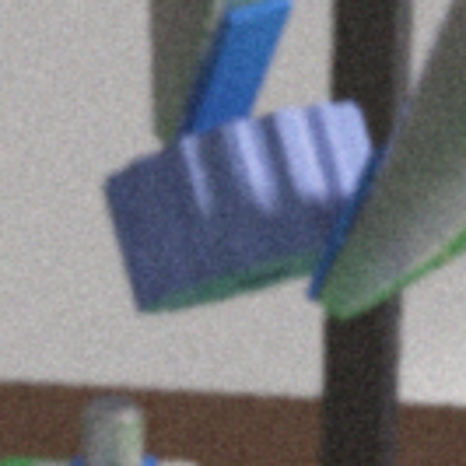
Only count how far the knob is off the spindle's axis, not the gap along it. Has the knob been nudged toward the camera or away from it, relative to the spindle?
Away from it

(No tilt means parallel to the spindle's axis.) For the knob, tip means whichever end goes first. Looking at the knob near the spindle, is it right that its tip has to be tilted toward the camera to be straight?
No

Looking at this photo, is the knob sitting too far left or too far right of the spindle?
It's sitting too far right.

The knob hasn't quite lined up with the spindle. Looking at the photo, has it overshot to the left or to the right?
It has overshot to the right.

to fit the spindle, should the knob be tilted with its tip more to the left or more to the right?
left

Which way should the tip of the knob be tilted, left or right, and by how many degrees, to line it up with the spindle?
Left, 17 degrees

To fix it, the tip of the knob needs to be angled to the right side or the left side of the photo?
It needs to be angled to the left side.
